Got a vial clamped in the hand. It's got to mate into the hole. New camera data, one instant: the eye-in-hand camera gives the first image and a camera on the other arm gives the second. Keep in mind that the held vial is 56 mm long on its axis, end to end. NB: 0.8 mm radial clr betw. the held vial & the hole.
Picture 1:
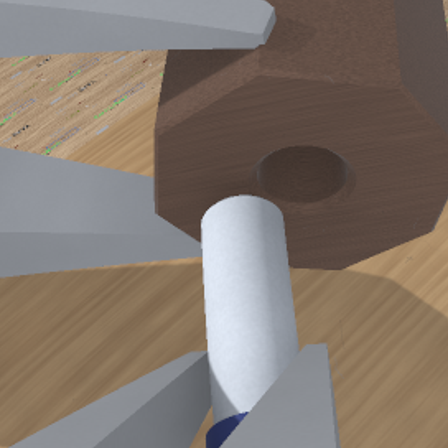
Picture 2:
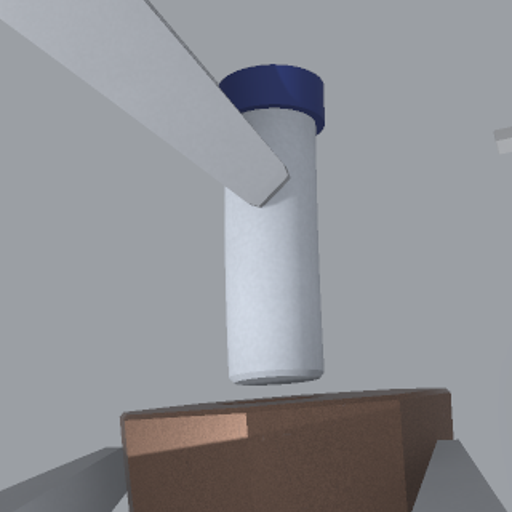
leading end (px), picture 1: (242, 219)
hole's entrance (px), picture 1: (302, 181)
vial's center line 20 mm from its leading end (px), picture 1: (248, 300)
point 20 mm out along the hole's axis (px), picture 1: (303, 263)
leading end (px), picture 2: (276, 380)
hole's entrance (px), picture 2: (269, 400)
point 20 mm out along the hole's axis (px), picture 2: (263, 298)
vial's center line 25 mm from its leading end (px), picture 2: (271, 244)
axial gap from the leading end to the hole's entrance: 3.7 mm
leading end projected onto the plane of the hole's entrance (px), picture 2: (278, 401)
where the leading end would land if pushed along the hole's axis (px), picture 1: (242, 205)
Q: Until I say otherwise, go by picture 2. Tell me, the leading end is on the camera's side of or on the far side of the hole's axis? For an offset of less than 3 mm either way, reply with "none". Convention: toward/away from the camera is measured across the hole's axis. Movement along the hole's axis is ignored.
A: camera's side
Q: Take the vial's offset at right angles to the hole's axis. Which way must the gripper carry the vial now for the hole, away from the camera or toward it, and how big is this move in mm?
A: Away from the camera, 14.5 mm.
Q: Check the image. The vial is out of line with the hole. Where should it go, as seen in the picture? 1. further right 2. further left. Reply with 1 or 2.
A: 2
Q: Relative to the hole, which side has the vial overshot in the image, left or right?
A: Right
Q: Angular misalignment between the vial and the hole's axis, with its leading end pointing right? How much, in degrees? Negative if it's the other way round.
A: -1
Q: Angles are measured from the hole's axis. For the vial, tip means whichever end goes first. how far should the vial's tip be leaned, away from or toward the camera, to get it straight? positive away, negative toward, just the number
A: +5°
